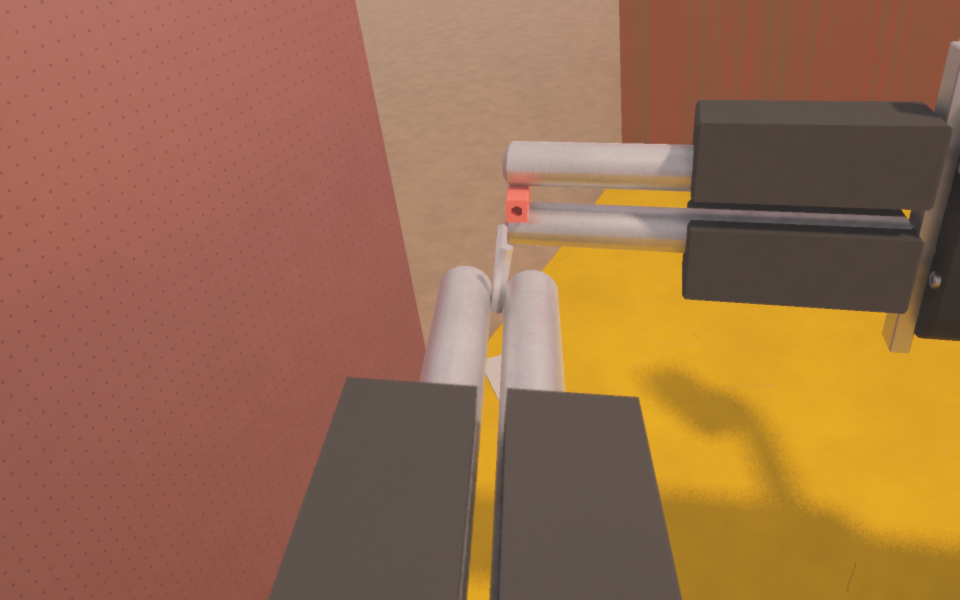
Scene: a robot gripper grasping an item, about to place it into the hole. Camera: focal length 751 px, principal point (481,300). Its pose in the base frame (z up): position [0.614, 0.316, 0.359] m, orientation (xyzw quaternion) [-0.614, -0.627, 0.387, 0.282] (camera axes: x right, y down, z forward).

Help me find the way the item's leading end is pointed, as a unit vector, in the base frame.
[-1.00, -0.04, -0.06]
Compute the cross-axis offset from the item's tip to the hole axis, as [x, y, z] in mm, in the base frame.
[0.0, 3.5, -0.3]
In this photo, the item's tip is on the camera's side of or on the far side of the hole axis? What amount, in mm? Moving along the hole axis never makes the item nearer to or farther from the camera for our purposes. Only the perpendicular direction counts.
far side, 0.6 mm
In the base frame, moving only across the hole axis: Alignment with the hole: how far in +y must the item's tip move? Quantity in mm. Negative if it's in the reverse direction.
3.5
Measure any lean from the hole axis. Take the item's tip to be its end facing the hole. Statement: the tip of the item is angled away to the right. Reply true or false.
false
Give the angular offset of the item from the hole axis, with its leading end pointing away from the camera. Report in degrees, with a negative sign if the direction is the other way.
-1
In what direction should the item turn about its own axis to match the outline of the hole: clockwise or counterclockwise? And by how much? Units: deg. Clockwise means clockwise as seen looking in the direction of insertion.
counterclockwise, 11°
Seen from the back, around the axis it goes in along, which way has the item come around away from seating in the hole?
Clockwise
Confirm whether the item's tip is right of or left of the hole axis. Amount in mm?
left, 3.5 mm
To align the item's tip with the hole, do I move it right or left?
right
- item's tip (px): (502,228)
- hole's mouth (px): (516,211)
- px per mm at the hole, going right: 3.2
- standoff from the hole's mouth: 13.8 mm
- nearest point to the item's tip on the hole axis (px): (514,228)
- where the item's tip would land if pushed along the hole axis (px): (505,211)
